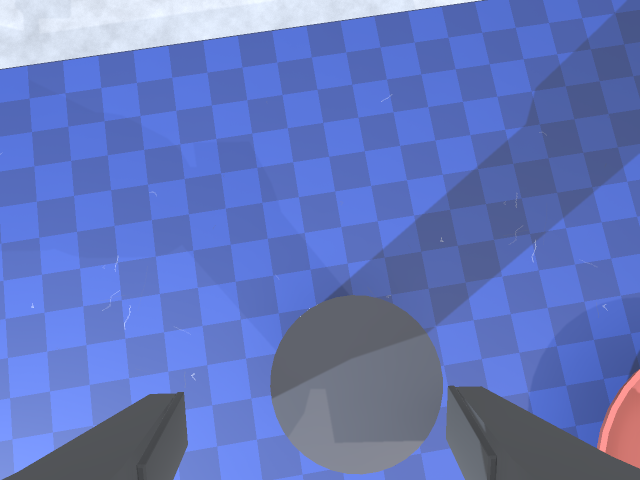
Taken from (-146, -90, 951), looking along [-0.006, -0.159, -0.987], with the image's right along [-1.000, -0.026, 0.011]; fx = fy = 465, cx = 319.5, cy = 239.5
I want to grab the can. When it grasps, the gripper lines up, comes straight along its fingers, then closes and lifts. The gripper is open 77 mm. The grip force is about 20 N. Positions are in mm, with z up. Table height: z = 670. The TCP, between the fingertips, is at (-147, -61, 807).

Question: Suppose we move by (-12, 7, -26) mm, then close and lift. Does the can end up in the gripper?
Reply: Yes

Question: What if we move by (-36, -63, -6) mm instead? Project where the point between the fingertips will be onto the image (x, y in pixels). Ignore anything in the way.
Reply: (432, 215)

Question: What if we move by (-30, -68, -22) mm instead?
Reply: (404, 210)

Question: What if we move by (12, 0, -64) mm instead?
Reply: (287, 382)

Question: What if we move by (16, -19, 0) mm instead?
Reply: (266, 348)

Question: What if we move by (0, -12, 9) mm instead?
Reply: (318, 376)

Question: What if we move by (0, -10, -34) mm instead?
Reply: (317, 368)

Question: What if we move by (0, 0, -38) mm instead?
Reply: (316, 393)
